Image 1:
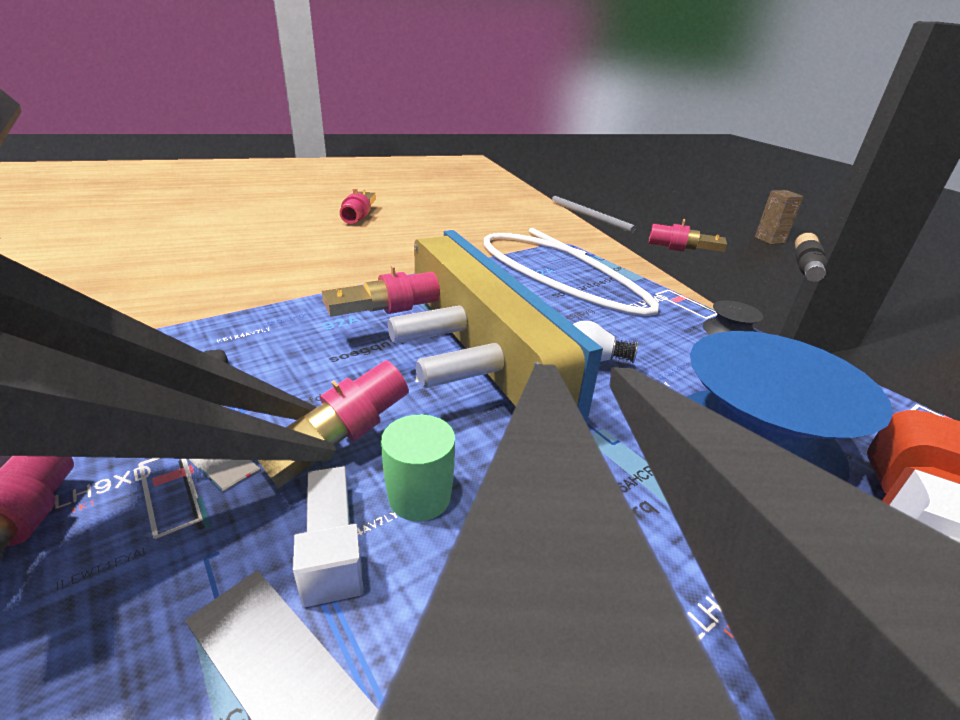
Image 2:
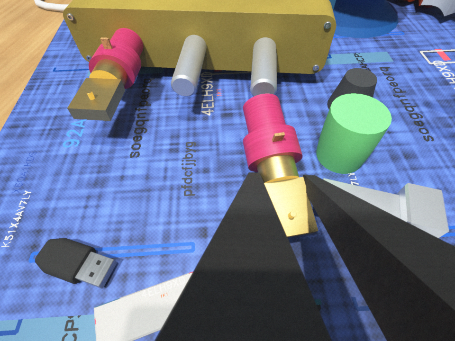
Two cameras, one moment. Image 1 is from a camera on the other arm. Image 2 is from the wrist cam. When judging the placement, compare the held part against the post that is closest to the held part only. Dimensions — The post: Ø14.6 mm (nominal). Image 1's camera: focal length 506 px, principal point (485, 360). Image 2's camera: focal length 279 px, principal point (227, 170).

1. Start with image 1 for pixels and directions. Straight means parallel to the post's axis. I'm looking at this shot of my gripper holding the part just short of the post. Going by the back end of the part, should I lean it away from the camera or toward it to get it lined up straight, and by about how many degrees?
Away from the camera, 2.9°
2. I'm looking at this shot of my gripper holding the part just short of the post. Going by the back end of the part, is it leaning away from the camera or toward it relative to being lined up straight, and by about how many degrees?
Toward the camera, 2.9°
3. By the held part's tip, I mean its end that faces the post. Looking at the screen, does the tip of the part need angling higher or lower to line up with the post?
Lower
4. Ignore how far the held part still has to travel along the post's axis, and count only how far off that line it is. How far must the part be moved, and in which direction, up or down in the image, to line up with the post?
1.1 mm down
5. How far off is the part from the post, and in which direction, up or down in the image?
1.1 mm up
